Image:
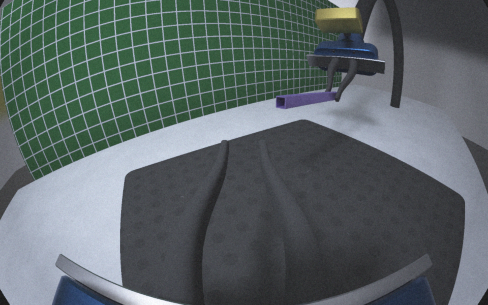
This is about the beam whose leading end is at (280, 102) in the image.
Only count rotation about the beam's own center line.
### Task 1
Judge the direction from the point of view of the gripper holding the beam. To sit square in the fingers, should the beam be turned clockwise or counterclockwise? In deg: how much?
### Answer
0.0°
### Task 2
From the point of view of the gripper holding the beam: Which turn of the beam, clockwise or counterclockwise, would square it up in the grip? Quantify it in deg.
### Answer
0.0°
